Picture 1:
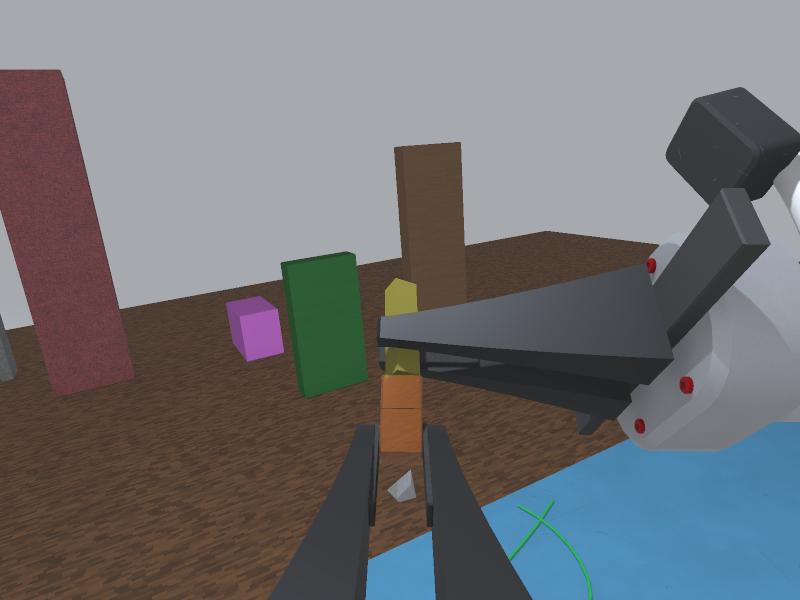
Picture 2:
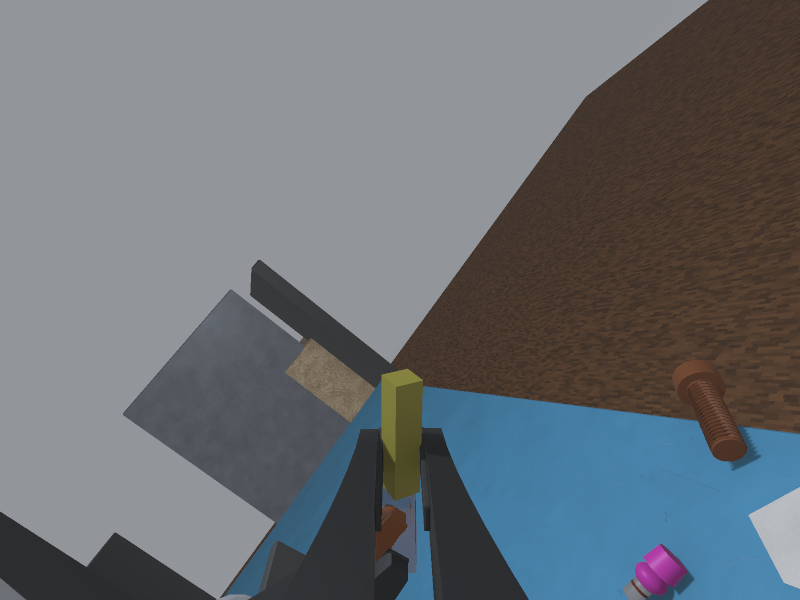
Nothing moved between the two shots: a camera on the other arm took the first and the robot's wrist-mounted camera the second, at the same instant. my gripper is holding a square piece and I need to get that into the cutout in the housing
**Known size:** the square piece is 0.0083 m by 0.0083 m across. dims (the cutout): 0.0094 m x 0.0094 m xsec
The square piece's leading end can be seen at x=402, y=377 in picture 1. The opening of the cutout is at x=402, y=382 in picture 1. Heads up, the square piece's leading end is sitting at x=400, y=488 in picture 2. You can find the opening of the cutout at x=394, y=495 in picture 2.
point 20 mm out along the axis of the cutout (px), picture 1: x=403, y=327
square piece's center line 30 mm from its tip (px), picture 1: x=400, y=300
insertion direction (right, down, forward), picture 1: [-0.03, 0.85, -0.53]
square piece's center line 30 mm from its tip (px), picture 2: x=401, y=396
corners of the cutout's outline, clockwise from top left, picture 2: x=379, y=484, x=409, y=484, x=410, y=506, x=378, y=506
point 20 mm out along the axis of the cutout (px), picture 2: x=393, y=437
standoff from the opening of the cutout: 2.6 mm
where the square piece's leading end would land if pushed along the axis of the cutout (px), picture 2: x=400, y=495
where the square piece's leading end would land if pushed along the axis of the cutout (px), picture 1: x=402, y=385

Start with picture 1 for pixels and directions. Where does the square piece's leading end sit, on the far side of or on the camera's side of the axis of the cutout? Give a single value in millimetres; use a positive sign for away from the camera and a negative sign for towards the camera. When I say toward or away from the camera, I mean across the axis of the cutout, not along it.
1.8

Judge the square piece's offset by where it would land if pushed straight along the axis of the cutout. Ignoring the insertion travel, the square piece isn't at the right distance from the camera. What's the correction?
Bring it closer to the camera.

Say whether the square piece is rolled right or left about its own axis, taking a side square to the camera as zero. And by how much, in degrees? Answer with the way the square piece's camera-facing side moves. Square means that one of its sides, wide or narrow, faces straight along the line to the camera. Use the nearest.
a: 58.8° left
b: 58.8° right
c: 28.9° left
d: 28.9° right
d

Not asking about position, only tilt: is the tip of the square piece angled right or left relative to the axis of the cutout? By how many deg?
right, 2.1°

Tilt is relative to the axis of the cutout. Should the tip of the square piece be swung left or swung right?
It should be swung left.

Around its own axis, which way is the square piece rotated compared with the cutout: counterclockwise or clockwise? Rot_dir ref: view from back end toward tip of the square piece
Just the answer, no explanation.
counterclockwise

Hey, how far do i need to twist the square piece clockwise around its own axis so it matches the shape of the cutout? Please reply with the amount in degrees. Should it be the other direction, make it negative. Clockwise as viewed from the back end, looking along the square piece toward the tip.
28.7

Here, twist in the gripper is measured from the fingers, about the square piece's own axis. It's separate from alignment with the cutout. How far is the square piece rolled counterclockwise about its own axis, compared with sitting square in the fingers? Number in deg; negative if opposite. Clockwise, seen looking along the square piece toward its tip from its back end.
28.7

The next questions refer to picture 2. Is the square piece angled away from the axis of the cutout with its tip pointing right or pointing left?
left

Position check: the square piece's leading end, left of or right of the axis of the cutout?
right

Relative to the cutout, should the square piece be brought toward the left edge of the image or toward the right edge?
It should be brought toward the left edge.
